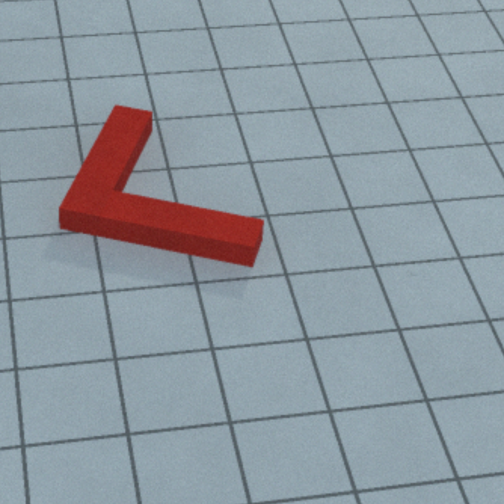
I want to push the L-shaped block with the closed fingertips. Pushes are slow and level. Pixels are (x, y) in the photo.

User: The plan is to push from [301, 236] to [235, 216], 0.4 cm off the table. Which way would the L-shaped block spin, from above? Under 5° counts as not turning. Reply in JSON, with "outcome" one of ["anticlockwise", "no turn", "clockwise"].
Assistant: {"outcome": "no turn"}
